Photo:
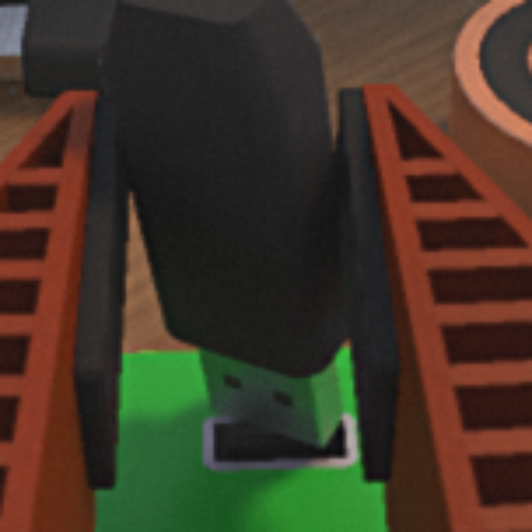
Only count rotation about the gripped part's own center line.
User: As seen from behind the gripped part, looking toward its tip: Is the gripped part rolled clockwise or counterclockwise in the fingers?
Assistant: Clockwise
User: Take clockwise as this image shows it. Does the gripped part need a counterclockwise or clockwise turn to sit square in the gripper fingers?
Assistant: Counterclockwise
